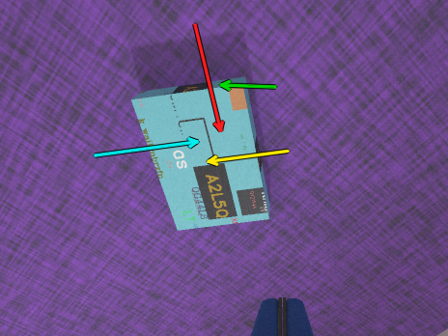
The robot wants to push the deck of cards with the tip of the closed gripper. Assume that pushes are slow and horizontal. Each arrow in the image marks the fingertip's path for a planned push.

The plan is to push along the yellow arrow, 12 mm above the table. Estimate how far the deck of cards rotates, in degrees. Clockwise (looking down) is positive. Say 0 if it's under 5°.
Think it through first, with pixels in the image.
The push goes from [287, 151] to [208, 161].
In the image, it goes mostly left.
The center of mass is at [208, 159].
The push's line passes through the center of mass.
Pushing left, through the center of mass, slides it with almost no turn.
Answer: 0
